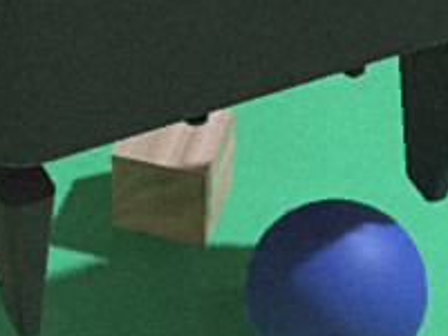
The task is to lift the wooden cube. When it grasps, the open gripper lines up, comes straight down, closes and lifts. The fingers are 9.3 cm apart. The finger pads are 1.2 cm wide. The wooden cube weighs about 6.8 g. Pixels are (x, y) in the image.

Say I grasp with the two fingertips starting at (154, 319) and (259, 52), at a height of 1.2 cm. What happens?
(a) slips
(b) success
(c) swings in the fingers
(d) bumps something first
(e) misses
b
